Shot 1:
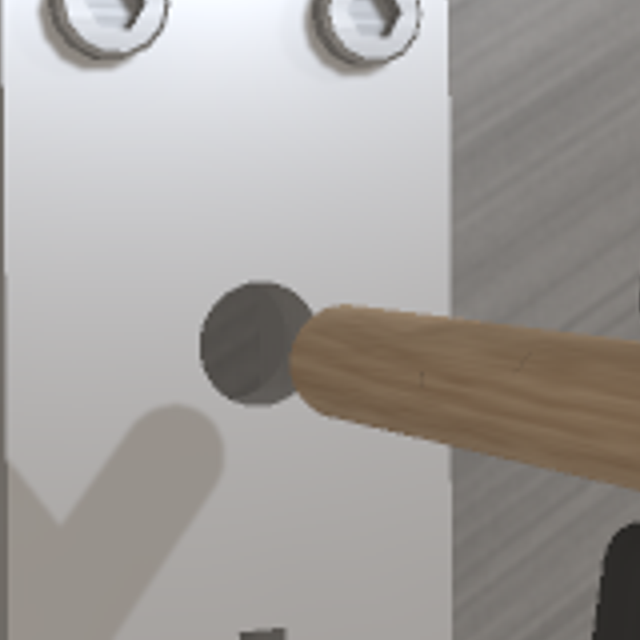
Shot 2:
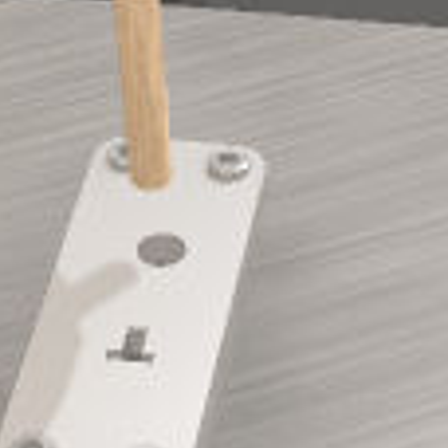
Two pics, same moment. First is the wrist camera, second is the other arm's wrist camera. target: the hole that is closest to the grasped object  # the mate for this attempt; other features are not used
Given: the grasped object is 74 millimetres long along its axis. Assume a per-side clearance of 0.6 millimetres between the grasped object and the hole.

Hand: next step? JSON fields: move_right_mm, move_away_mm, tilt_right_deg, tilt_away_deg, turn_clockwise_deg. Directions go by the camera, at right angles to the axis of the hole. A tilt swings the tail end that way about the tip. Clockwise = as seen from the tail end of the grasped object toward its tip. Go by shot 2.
{"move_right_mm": 0.5, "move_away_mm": -0.1, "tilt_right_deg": 0, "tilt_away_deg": 0, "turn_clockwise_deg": 0}
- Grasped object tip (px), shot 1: [344, 361]
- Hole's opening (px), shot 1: [260, 344]
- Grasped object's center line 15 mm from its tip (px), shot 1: [471, 384]
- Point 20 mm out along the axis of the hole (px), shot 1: [405, 369]
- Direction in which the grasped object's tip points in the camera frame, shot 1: [-0.53, -0.02, 0.85]
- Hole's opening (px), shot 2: [161, 249]
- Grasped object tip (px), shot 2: [151, 176]
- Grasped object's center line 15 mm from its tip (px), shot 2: [144, 90]
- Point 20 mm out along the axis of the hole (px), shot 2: [151, 139]
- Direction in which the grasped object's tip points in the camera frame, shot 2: [0.00, 0.68, 0.74]
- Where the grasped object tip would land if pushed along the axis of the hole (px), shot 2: [158, 249]
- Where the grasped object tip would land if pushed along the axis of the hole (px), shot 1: [251, 345]
